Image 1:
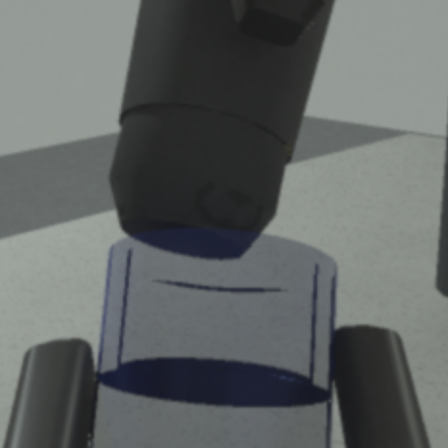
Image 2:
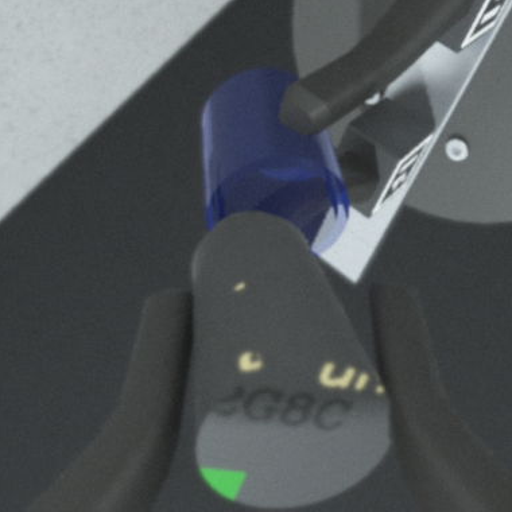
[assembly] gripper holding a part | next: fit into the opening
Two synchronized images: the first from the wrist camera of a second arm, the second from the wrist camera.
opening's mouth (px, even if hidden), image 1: [222, 263]
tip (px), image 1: [182, 240]
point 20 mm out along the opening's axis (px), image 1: [236, 51]
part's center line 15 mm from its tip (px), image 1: [216, 88]
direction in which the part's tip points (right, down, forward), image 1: [-0.22, 0.94, -0.26]
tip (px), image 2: [247, 247]
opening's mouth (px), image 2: [278, 215]
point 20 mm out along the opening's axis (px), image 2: [297, 325]
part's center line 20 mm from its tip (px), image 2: [273, 347]
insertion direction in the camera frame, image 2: [-0.08, -0.60, 0.80]
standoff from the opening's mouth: 0.29 cm
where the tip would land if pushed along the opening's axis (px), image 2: [245, 233]
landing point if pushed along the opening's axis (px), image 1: [179, 271]
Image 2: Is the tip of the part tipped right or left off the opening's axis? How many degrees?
5° left
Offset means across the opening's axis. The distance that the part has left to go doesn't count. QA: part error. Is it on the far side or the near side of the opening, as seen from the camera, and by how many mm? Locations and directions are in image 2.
Far side, 2.3 mm
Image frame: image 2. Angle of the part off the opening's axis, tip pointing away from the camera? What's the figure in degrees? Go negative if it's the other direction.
7
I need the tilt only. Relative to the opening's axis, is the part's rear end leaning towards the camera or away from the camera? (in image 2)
towards
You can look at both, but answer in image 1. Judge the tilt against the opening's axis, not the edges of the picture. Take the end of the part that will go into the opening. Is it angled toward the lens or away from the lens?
Away from the lens
